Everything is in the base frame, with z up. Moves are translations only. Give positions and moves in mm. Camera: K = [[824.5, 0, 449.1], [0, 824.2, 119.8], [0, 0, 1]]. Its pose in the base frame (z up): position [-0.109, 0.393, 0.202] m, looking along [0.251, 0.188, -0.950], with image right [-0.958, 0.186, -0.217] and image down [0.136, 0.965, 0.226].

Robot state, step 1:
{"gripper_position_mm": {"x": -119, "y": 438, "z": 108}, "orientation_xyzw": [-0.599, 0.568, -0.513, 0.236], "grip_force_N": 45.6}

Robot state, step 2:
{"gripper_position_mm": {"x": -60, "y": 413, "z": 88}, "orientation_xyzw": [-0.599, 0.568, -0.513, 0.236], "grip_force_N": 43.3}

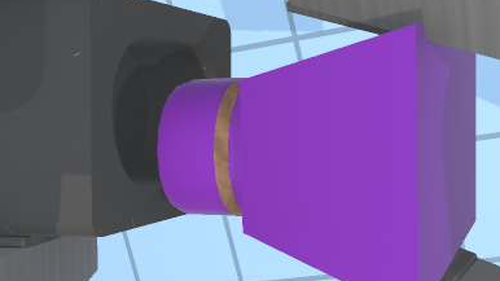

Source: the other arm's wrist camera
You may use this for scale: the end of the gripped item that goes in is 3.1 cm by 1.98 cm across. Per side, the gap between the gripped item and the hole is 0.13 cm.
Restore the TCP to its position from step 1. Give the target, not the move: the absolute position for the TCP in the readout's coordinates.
{"x": -119, "y": 438, "z": 108}
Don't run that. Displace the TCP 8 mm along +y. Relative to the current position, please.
{"x": 0, "y": 8, "z": 0}
